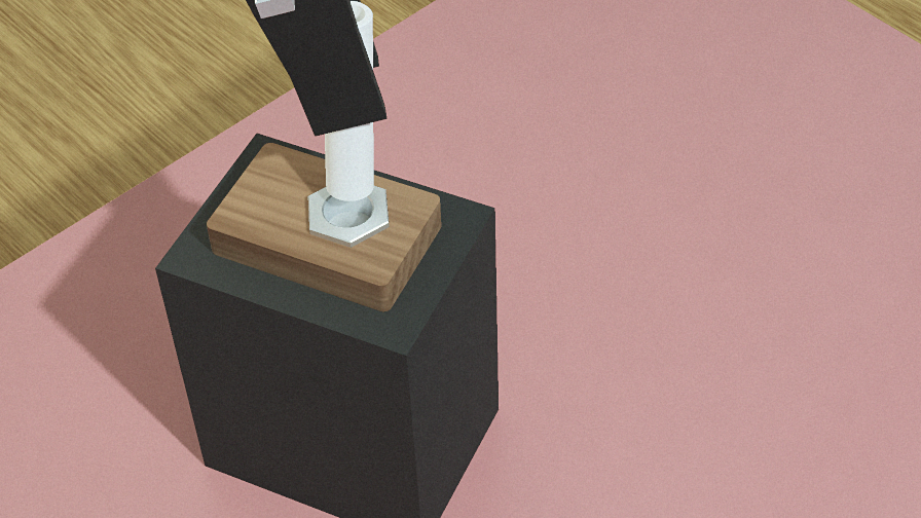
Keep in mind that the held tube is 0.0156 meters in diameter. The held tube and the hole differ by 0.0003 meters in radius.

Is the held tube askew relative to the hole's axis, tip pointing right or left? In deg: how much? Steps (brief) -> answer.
Tip at (349, 185)
20 mm back along its center line: (349, 137)
If it were straight, that would be at (345, 142)
The difference has a component of 4.6 px right
At about 3.13 px/mm, that's 4.6 / 3.13 = 1.5 mm
Its rear end leans asin(1.5 / 20) = 4° that way, so its tip points left
Final answer: left, 4°
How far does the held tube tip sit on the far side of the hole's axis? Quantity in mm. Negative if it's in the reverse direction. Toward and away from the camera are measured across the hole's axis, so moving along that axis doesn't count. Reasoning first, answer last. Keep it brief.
Tip at (349, 185), hole at (347, 208)
Gap along the axis ≈ 4.7 mm
Pushed straight in, it lands at (351, 195)
Its miss has a component of 12.2 px away from the camera
Scale that way ≈ 2.21 px/mm
Offset = 12.2 / 2.21 = 5.5 mm
Final answer: 5.5
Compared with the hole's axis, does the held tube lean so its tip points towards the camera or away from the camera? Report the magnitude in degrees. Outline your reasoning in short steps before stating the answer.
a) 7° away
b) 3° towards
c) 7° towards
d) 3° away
If it were straight, the held tube would be seen about 44° from end-on
It's seen about 51° from end-on
Its rear end leans 51 - 44 = 7° away from the camera, so its tip points towards the camera
Final answer: c
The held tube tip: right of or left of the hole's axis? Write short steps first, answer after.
Tip at (349, 185), hole at (347, 208)
Gap along the axis ≈ 4.7 mm
Pushed straight in, it lands at (351, 195)
Its miss has a component of 4.5 px right
Scale that way ≈ 3.04 px/mm
Offset = 4.5 / 3.04 = 1.5 mm
Final answer: right
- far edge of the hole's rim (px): (345, 190)
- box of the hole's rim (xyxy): [323, 190, 372, 226]
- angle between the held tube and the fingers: 16°
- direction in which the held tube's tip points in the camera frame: [-0.03, 0.75, 0.66]
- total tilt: 8°
